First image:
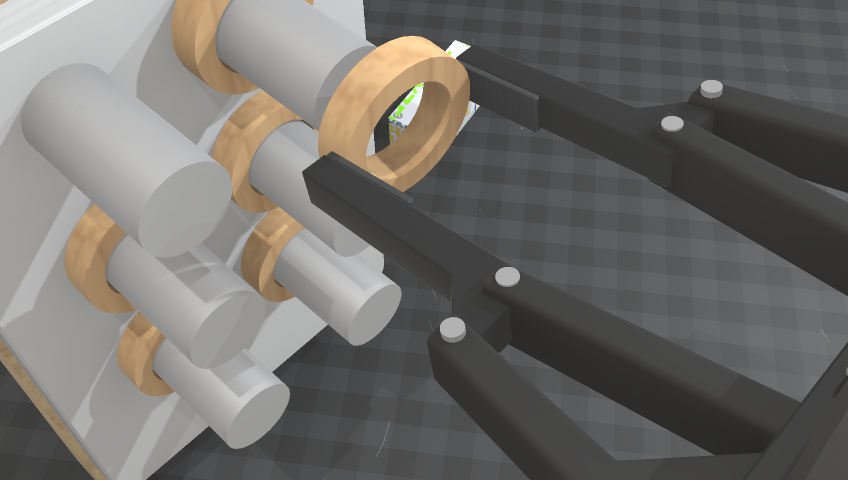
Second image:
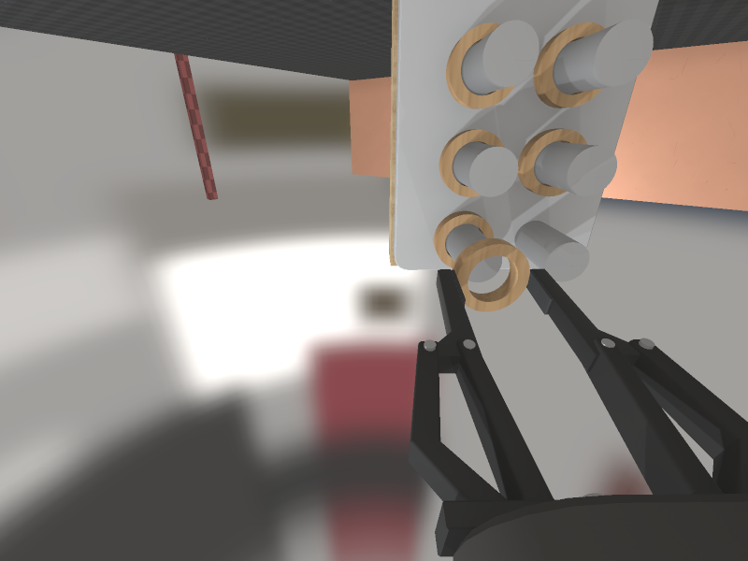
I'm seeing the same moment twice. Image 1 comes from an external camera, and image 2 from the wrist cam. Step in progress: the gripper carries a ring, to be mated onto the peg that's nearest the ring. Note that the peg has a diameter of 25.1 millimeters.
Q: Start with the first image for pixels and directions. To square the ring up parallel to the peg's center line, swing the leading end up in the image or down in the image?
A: down

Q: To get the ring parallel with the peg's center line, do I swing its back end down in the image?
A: no

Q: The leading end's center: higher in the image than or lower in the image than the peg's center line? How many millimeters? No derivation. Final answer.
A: higher, 0.5 mm

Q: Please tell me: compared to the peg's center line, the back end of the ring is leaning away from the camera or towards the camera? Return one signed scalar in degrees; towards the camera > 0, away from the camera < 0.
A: 2

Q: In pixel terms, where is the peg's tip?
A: (352, 92)

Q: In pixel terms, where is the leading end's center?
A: (382, 110)

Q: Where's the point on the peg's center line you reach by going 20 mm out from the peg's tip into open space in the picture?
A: (411, 132)

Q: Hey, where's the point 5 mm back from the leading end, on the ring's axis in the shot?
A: (396, 120)

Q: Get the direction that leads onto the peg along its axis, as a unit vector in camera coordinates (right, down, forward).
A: [-0.73, -0.54, 0.42]

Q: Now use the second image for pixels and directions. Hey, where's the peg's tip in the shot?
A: (480, 263)

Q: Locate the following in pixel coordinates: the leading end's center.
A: (485, 272)

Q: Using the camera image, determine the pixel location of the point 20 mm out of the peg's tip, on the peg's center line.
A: (491, 277)

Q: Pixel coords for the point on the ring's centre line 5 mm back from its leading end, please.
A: (489, 275)

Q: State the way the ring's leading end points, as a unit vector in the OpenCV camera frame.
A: [-0.07, -0.43, 0.90]

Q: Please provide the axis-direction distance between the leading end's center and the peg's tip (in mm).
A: 10.4 mm

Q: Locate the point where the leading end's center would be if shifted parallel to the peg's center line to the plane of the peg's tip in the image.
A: (480, 264)

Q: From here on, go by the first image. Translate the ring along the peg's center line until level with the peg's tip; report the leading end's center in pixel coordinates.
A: (352, 89)
